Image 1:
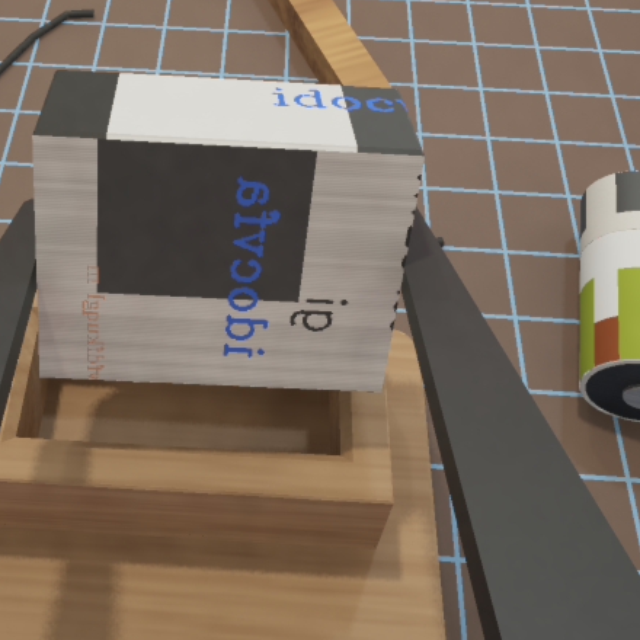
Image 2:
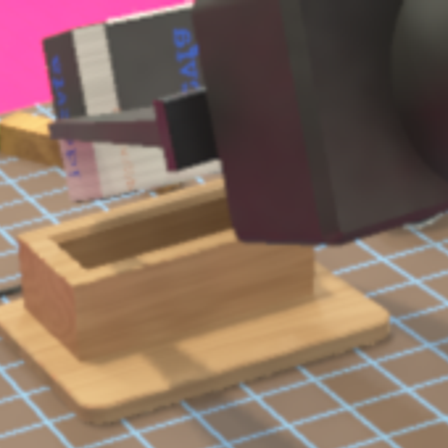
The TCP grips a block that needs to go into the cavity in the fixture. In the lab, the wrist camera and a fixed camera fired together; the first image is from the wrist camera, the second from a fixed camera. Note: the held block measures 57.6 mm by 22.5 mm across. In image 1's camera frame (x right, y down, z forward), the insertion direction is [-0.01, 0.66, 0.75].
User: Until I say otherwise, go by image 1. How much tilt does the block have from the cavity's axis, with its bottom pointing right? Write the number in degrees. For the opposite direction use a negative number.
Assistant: -4
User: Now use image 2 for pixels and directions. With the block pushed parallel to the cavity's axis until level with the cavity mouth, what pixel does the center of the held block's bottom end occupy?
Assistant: (177,219)
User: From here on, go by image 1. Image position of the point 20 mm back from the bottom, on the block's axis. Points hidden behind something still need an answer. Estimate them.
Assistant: (218,251)
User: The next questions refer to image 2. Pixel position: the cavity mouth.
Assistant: (163,226)
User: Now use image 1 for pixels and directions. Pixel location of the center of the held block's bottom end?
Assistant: (211,343)
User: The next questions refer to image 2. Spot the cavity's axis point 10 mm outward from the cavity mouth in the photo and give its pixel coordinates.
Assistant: (161,194)
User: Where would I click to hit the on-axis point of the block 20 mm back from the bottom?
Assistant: (163,111)
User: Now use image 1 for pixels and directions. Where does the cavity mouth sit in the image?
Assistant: (182,380)
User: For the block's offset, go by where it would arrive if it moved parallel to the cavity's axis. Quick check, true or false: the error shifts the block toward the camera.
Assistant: False
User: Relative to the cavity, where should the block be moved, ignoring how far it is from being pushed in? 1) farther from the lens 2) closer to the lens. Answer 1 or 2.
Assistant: 2
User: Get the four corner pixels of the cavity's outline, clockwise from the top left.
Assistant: (38,316), (338,332), (341,451), (14,432)
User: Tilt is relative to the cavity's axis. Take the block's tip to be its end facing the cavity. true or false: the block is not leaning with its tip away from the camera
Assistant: true
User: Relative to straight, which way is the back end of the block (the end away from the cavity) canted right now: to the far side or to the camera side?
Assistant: Far side
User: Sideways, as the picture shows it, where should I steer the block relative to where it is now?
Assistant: Further left
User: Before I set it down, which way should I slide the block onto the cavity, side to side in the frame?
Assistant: Left
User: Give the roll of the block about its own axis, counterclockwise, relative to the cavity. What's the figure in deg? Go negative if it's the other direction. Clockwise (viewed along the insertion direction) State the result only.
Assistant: +3
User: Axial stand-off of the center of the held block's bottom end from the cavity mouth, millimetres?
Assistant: 12.1 mm
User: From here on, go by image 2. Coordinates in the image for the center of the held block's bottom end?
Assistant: (175,181)
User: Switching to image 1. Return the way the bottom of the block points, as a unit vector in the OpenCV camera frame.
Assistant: [-0.07, 0.89, 0.46]
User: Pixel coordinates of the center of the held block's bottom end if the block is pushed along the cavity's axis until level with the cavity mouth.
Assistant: (211,374)
